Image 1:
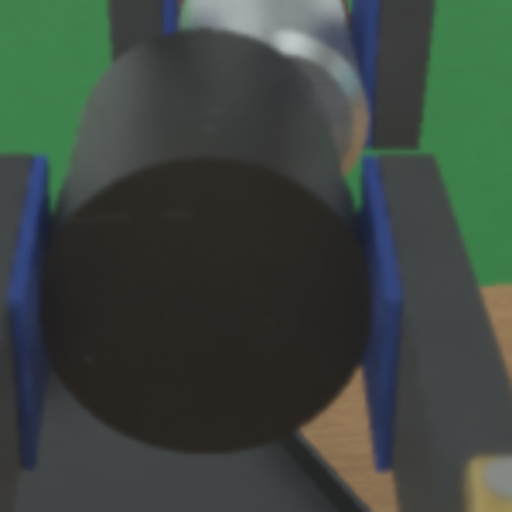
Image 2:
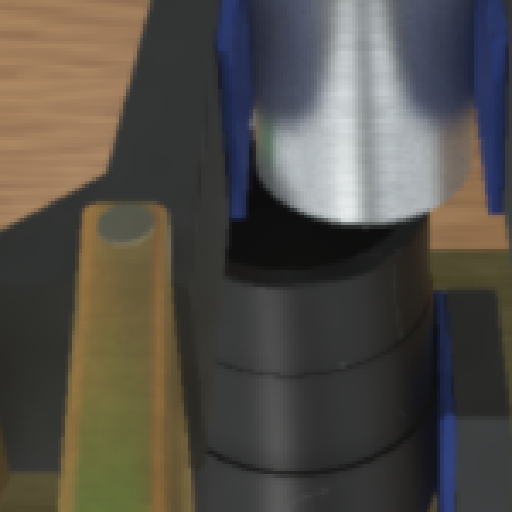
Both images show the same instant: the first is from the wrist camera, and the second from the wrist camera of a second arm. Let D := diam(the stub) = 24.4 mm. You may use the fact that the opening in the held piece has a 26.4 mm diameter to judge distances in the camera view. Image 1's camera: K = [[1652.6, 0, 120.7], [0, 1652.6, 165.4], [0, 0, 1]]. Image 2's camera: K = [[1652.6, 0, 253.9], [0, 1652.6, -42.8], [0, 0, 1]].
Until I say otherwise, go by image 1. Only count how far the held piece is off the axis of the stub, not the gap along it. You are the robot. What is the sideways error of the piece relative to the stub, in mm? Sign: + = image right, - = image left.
-8.6 mm
